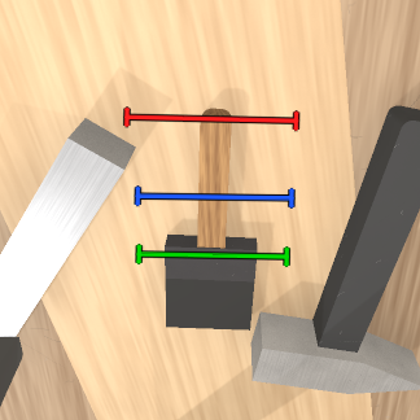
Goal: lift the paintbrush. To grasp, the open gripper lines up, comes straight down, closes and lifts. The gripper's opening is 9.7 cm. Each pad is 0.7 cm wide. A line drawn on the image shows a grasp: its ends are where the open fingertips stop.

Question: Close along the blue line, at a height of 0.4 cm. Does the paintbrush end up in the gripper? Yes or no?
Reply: Yes
